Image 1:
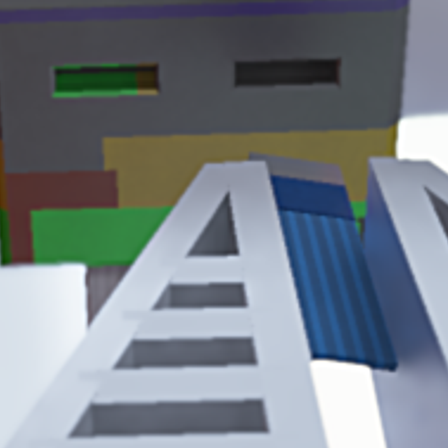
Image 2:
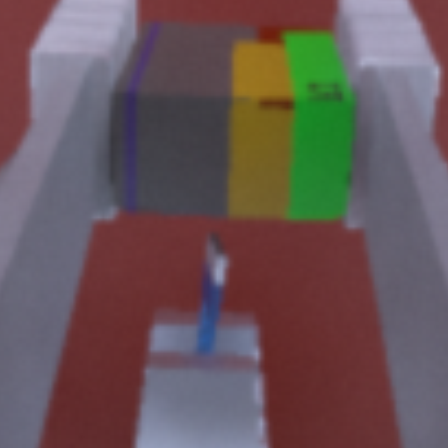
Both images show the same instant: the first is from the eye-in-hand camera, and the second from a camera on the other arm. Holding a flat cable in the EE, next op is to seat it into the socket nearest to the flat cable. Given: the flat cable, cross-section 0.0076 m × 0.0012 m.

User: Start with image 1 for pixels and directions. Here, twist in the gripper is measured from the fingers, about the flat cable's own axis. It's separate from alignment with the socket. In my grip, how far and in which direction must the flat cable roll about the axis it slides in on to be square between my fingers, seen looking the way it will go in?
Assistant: 11° counterclockwise
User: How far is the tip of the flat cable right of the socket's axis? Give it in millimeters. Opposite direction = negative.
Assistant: -1.0
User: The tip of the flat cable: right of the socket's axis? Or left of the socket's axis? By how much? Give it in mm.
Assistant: 1.0 mm left
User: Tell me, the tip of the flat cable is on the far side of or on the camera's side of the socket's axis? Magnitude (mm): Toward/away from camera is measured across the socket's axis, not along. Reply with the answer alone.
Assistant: 4.2 mm to the far side
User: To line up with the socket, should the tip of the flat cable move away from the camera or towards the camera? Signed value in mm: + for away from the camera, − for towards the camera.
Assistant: -4.2
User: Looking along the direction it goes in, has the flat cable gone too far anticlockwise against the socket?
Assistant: No
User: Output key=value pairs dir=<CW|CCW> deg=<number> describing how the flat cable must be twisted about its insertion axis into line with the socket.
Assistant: dir=CCW deg=11
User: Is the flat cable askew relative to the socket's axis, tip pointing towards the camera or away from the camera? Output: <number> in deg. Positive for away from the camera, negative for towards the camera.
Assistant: 5
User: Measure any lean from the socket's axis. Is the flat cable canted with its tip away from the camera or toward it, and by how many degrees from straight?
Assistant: Tip away from the camera, 5°
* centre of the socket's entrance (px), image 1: (285, 74)
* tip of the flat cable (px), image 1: (292, 164)
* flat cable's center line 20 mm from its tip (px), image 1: (321, 278)
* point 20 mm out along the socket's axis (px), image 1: (312, 189)
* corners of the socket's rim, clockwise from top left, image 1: (234, 63), (337, 60), (336, 85), (234, 88)
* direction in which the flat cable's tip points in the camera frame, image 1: [0.01, -0.46, 0.89]
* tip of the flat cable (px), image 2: (217, 244)
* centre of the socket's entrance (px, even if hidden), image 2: (186, 187)
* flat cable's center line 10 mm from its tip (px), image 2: (209, 308)
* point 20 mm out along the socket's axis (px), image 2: (183, 318)
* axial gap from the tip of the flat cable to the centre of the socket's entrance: 8.3 mm
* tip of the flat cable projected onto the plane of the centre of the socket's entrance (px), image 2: (219, 188)
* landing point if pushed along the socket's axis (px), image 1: (283, 119)
